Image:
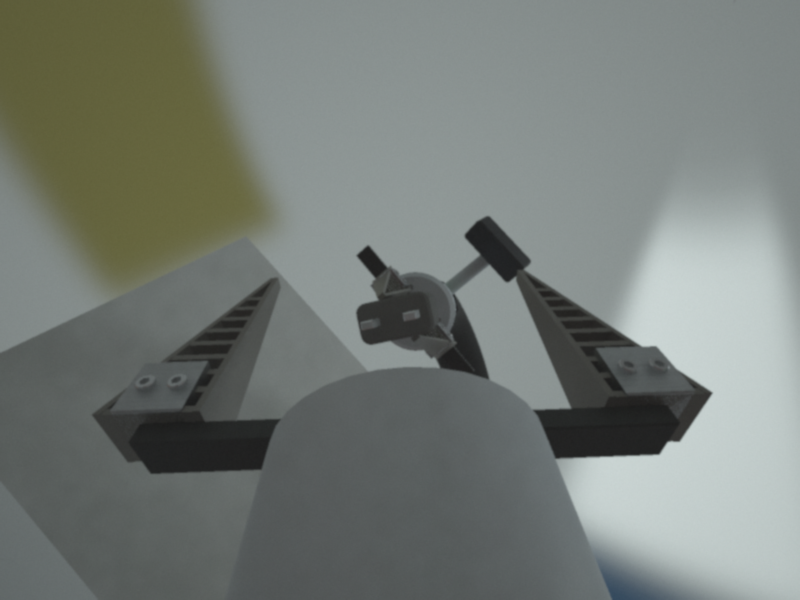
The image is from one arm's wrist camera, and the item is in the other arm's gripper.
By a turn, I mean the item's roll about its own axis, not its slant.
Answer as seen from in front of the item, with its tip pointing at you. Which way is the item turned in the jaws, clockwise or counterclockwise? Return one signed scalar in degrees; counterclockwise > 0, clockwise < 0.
-28

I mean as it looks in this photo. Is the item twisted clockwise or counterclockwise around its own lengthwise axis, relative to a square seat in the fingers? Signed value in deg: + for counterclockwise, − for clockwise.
-28

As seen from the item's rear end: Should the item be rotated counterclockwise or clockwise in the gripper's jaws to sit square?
clockwise

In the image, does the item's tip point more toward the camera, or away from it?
toward
